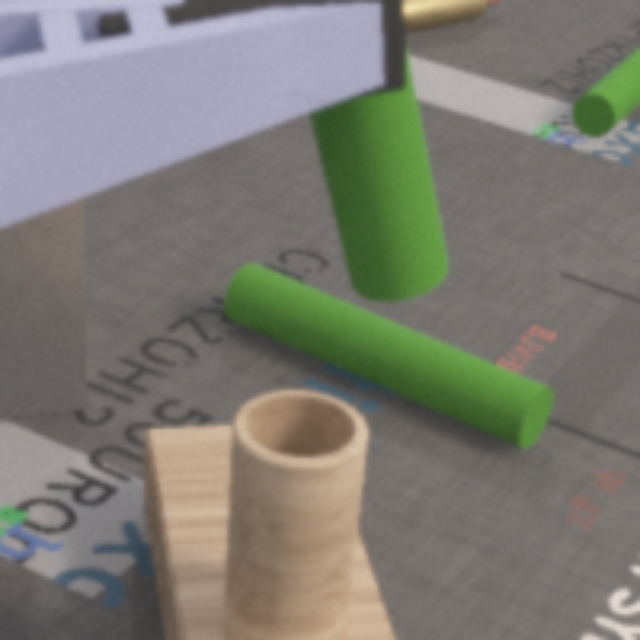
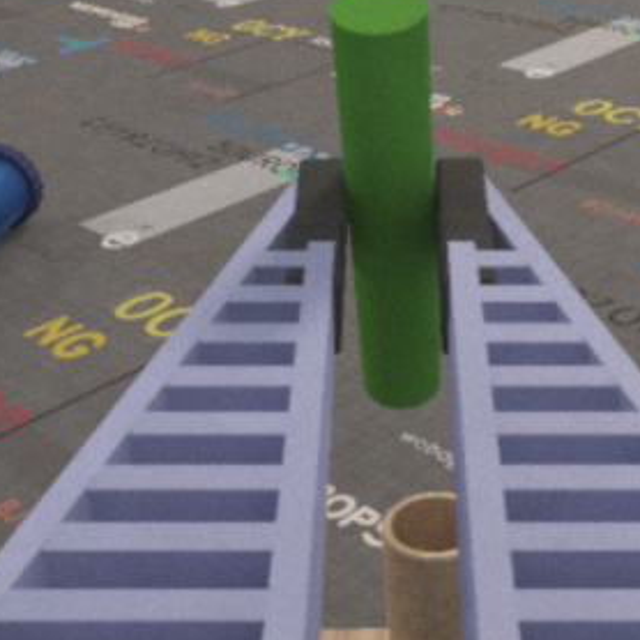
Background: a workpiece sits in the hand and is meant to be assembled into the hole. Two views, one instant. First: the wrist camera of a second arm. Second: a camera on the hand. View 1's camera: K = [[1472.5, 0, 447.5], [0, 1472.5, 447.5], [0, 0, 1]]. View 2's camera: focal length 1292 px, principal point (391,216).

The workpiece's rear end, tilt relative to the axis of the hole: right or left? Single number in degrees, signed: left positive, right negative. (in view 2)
0
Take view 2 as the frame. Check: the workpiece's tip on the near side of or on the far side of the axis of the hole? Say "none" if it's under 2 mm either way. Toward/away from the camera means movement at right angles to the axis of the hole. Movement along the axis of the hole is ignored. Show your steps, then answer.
View 2: tip at (402,379), hole at (435,523)
View 1: tip at (399,273), hole at (300,425)
Let g be the gap along the axis, d the offset away from view 2's camera, and s the offset to the right in view 2
s ≈ -3.8 mm
In view 2 it looks 21.4 mm out along the axis: 0.8 g + 0.61 d + 0.01 s = 21.4
In view 1 it looks 10.1 mm across the axis (right is positive): 0.96 d + 0.28 s = 10.1
Solving: g = 17.9 mm, d = 11.6 mm
Final answer: far side
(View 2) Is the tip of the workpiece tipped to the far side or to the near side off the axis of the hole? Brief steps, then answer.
If it were straight, the workpiece would be seen about 59° from end-on
It's seen about 42° from end-on
Its rear end leans 59 - 42 = 17° to the near side, so its tip points to the far side
Final answer: far side
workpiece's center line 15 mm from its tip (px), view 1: (375,161)
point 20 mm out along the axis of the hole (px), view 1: (312,278)
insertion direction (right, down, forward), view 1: [-0.12, 0.82, 0.56]
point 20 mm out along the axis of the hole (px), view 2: (429,408)
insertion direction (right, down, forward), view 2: [0.06, 0.91, 0.40]
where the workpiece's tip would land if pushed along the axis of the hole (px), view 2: (408,478)
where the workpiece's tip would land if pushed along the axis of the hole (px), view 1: (384,401)
